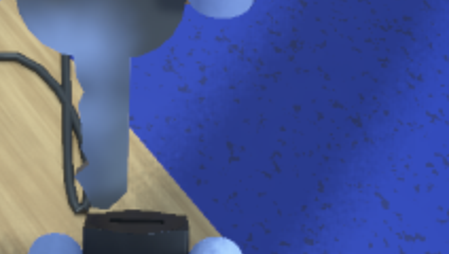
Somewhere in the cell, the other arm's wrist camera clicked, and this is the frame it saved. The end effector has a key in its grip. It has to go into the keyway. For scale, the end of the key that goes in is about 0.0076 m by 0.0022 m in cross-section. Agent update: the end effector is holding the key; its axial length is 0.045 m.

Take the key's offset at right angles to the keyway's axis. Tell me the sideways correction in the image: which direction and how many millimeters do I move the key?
Right, 5 mm
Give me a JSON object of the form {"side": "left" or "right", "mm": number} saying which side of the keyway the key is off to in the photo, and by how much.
{"side": "left", "mm": 5}
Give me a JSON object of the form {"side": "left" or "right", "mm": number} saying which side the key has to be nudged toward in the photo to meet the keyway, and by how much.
{"side": "right", "mm": 5}
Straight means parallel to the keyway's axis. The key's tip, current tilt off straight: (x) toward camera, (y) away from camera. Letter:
y
